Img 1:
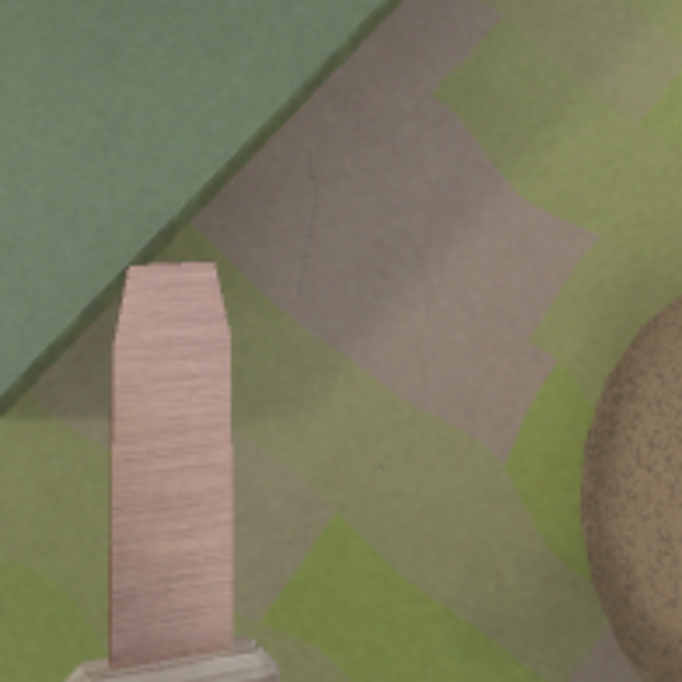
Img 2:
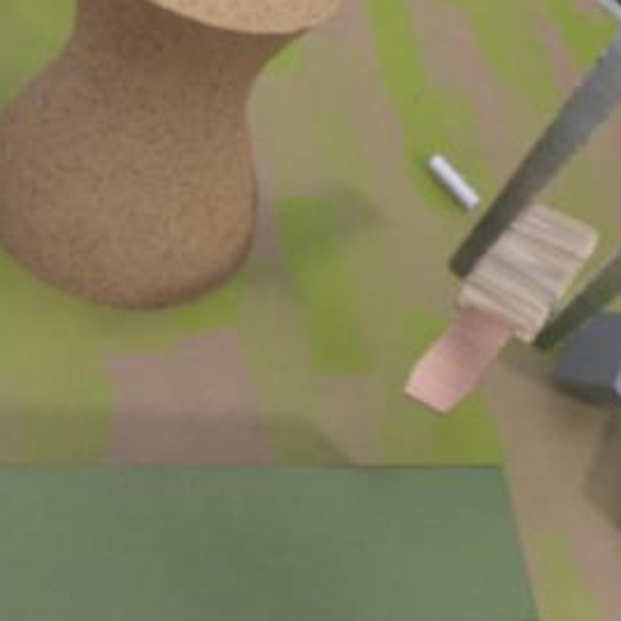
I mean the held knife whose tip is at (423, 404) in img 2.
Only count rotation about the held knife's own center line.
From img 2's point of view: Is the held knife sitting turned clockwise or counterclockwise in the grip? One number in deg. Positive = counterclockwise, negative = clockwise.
19

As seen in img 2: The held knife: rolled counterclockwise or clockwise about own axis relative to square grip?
Counterclockwise
